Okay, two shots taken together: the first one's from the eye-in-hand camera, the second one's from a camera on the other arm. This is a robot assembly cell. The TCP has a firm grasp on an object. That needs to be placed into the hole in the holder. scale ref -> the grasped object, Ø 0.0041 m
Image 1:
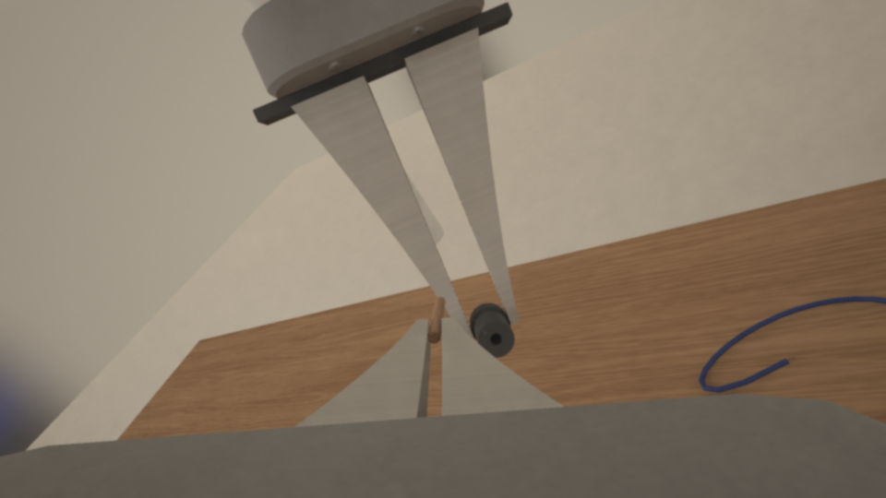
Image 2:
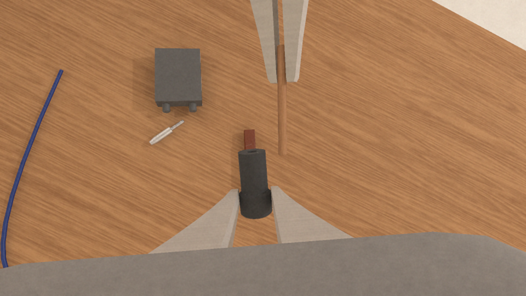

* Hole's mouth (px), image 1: [496, 339]
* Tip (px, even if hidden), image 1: [440, 301]
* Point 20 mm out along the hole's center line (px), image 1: [502, 353]
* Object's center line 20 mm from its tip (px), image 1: [438, 314]
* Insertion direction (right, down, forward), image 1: [0.00, -0.07, 1.00]
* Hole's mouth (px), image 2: [251, 151]
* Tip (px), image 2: [282, 154]
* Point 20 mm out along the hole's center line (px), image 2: [248, 114]
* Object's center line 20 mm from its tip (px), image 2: [282, 111]
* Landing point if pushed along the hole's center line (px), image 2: [282, 158]
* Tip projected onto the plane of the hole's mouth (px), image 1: [440, 300]

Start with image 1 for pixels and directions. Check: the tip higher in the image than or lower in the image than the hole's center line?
Higher

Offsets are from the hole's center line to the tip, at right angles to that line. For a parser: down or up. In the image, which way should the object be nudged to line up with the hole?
down

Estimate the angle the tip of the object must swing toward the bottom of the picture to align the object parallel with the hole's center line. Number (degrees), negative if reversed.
3

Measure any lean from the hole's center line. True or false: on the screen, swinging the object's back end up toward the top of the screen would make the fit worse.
False

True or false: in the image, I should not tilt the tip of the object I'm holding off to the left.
False

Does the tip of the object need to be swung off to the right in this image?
No.

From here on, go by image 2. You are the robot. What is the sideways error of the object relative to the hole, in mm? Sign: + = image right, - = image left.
+15.2 mm

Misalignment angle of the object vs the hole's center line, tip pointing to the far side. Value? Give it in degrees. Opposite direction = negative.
-2

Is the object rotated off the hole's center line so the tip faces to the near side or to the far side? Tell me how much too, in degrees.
2 degrees to the near side

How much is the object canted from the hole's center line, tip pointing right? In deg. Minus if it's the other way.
-3

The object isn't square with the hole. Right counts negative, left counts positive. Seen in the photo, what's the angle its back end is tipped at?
-3°

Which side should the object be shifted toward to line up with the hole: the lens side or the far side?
the far side

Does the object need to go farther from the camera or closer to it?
Farther from the camera, by 23.0 mm.
